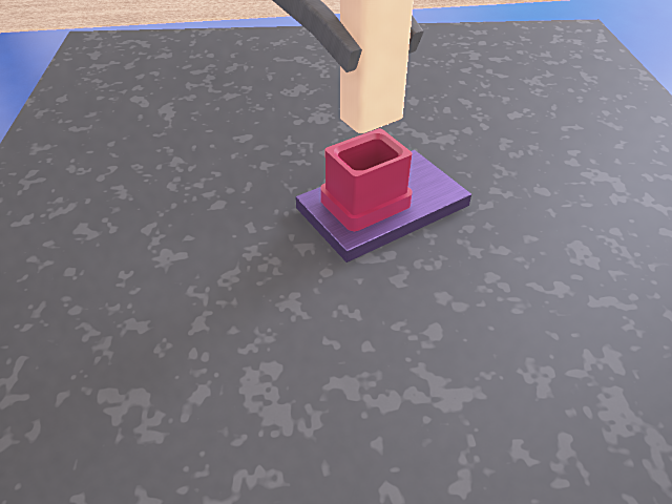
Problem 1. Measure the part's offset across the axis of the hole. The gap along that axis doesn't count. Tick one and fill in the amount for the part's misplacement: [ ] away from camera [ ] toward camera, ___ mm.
Toward camera, 2 mm
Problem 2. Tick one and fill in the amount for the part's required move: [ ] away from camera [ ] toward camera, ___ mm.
Away from camera, 2 mm
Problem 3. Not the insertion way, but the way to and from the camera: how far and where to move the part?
2 mm farther from the camera
